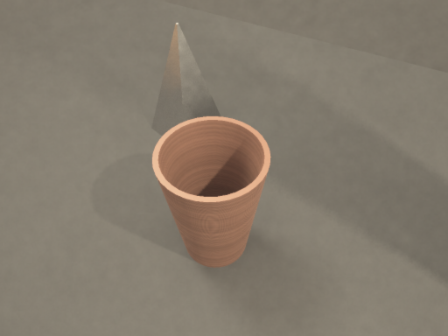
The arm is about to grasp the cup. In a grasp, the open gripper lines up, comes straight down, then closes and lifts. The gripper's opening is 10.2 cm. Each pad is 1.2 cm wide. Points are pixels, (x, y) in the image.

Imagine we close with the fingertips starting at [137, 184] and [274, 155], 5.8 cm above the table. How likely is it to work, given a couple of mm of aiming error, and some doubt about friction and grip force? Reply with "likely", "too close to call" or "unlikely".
too close to call
